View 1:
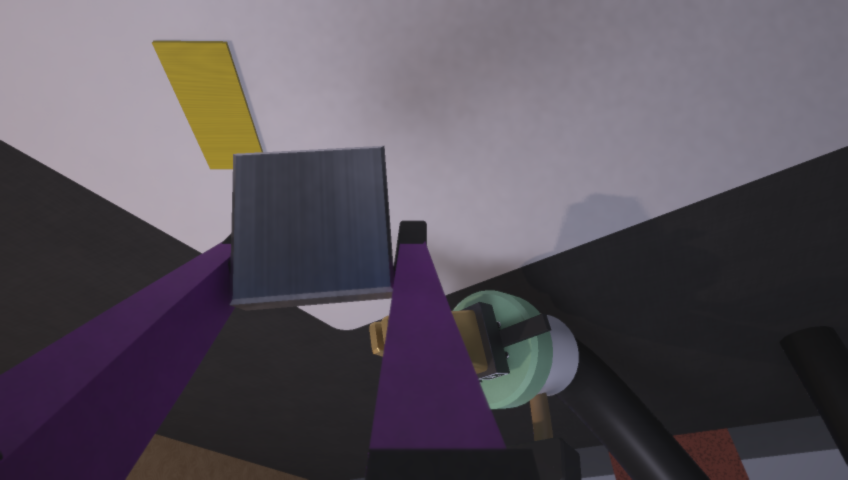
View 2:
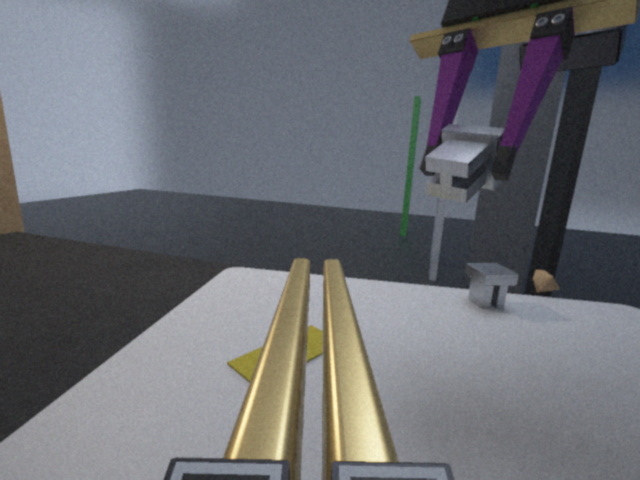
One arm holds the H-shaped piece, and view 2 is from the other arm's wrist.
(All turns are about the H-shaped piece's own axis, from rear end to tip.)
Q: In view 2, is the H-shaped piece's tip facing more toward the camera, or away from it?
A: Toward
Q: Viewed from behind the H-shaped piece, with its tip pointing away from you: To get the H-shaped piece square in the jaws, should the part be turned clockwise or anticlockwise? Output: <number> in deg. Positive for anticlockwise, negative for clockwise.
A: -5
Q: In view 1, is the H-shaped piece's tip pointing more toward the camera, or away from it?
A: Away
